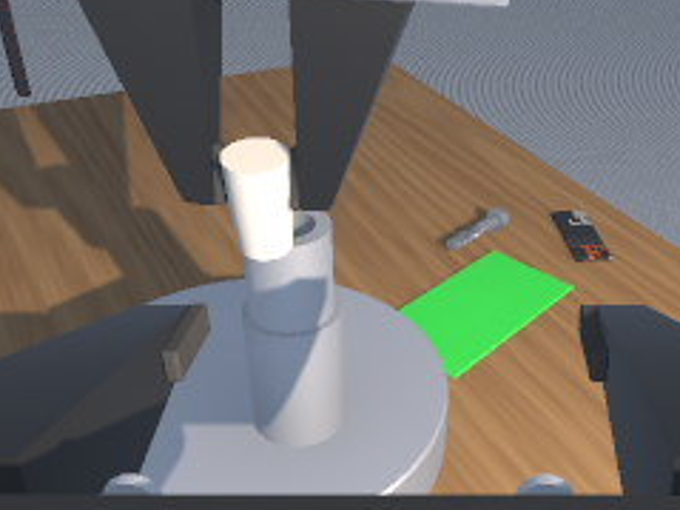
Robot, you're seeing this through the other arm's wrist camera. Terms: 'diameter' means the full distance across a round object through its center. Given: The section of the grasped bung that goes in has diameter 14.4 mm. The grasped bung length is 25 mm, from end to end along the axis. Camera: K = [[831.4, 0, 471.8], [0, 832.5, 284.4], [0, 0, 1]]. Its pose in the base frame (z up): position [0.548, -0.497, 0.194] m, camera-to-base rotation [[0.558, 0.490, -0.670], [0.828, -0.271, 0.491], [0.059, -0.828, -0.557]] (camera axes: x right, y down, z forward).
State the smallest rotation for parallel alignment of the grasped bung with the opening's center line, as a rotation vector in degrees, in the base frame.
[-4, -5, 0]
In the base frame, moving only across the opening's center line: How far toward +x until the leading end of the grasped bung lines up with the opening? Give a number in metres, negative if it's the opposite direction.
-0.008
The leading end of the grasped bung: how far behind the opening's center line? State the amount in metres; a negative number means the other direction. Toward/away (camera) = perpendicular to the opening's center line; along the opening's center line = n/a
-0.011
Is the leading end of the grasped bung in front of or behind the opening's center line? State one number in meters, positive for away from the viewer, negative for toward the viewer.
-0.011
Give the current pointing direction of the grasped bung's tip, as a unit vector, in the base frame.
[-0.10, 0.06, -0.99]
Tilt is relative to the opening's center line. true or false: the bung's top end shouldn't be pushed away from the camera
false
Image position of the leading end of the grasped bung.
[266, 244]
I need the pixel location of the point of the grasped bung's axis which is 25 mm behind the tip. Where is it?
[255, 155]
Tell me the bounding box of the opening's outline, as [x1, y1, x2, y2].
[255, 210, 315, 239]
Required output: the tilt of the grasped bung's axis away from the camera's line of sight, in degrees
53 degrees
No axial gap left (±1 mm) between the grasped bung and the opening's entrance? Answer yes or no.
yes
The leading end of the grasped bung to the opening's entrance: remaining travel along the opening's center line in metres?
0.001 m
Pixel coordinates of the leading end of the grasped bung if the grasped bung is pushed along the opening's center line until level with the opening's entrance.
[266, 247]
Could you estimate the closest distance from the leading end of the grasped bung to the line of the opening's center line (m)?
0.012 m
